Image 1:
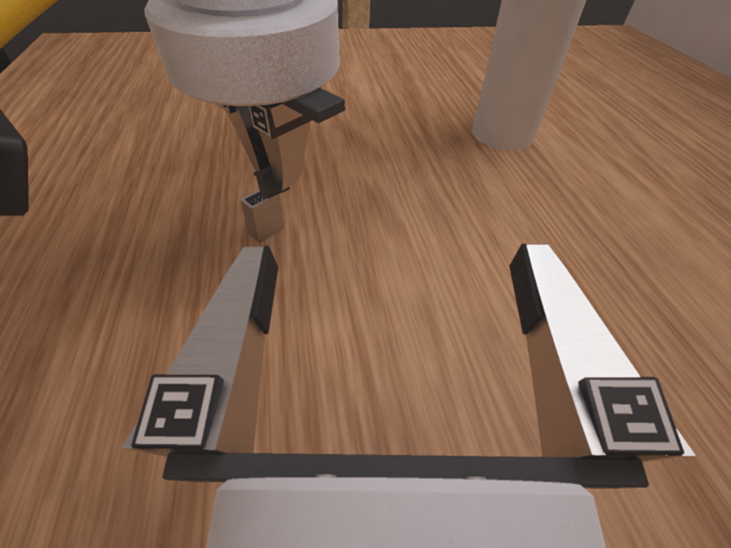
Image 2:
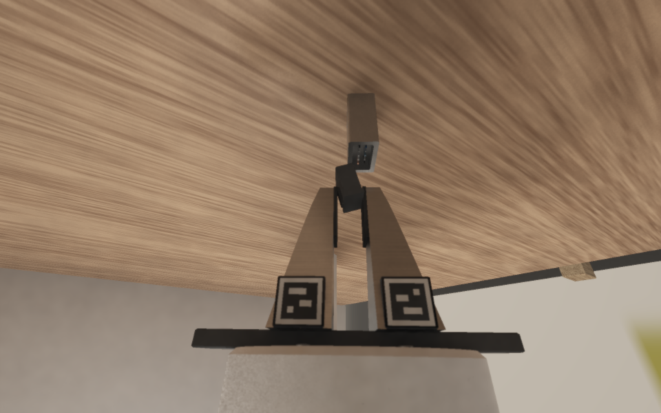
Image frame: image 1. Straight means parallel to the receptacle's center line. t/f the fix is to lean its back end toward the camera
true
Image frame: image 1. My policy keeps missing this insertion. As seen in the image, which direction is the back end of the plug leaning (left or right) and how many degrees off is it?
Left, 4 degrees
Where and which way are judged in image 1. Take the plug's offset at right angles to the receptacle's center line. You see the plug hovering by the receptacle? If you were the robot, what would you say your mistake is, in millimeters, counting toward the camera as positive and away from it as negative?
+4 mm
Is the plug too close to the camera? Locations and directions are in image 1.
Yes.
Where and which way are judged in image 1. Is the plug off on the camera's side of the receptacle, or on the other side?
the camera's side
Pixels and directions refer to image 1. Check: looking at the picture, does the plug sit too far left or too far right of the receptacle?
Too far right
